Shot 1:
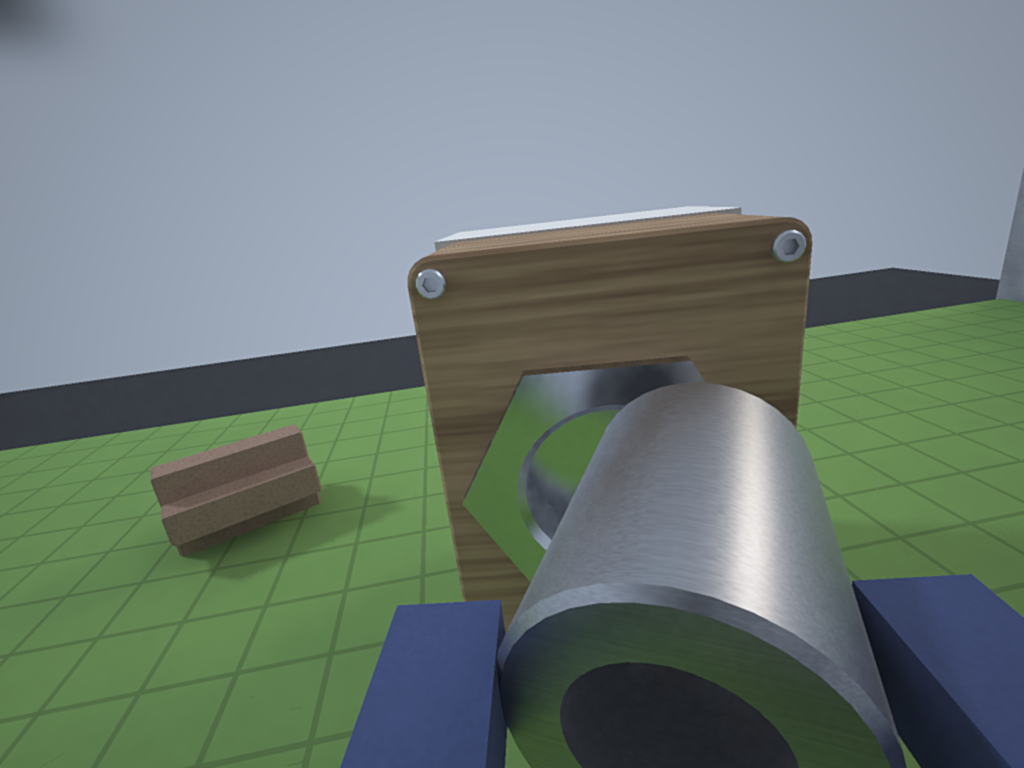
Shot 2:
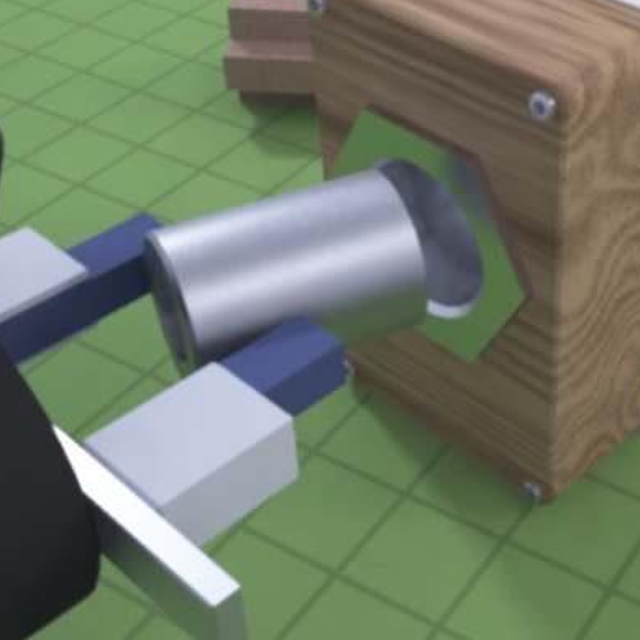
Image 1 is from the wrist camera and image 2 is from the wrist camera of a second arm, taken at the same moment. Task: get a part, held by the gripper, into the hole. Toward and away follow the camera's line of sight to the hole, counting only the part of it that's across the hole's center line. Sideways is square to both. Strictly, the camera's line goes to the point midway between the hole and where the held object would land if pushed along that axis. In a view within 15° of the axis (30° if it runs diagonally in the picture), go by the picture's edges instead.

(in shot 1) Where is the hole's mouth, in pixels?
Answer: [612, 493]
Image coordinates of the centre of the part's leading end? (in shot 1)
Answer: [697, 478]
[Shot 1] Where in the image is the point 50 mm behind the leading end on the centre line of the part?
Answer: [671, 748]
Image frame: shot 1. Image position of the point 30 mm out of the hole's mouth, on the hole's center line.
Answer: [637, 587]
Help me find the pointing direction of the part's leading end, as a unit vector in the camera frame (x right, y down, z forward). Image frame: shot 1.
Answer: [0.37, -0.35, 0.86]
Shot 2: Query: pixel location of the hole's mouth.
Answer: [418, 239]
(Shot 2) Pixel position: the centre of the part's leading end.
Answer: [392, 248]
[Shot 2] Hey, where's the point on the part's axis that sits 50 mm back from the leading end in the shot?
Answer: [172, 316]
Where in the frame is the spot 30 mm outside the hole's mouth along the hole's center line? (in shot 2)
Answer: [326, 295]
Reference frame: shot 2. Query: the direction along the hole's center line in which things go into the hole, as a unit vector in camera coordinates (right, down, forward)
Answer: [0.65, -0.42, 0.63]
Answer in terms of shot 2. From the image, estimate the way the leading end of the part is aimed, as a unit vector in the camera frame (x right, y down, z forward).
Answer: [0.87, -0.27, 0.42]
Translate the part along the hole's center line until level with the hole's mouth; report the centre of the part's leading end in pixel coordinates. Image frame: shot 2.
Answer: [454, 209]
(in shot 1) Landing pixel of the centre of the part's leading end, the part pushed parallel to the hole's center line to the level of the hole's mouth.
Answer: [669, 430]
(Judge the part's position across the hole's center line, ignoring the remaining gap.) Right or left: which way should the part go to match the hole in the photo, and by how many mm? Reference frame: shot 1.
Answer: Left, 16.8 mm
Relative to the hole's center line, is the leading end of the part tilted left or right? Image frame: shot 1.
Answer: Right
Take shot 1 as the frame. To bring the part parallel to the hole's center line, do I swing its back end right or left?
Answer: Right
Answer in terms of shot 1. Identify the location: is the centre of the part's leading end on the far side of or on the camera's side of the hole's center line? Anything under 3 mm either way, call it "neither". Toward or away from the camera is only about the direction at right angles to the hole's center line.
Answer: Camera's side
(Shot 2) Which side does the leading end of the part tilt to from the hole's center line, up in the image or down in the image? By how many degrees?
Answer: Down, 14°
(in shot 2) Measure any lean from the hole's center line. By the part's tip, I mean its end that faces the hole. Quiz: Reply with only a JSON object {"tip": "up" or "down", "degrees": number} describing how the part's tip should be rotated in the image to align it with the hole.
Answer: {"tip": "up", "degrees": 14}
